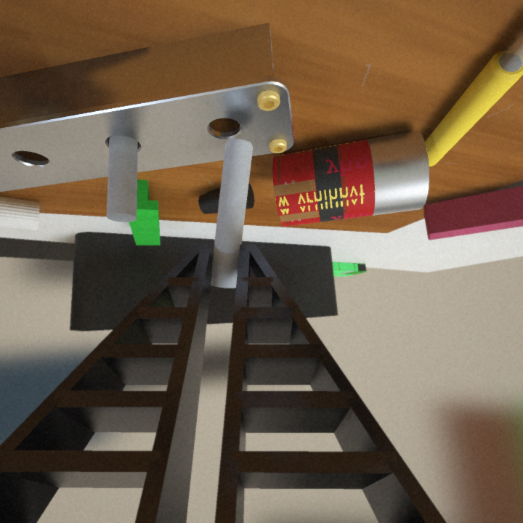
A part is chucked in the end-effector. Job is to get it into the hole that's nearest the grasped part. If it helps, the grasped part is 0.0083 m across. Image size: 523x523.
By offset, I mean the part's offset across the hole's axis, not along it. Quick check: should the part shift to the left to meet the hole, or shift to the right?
It should shift to the left.

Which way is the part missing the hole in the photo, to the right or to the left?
It's missing it to the right.

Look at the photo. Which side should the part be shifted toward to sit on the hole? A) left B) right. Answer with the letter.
A

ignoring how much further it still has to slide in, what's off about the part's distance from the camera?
it's too far

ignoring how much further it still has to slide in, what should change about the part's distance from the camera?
make it closer

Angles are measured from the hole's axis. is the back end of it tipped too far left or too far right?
left

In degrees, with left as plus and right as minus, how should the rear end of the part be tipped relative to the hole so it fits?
-9°

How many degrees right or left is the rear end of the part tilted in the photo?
9° left.

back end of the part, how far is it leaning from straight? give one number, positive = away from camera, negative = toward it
+16°

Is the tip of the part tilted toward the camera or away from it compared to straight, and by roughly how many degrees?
Toward the camera, 16°
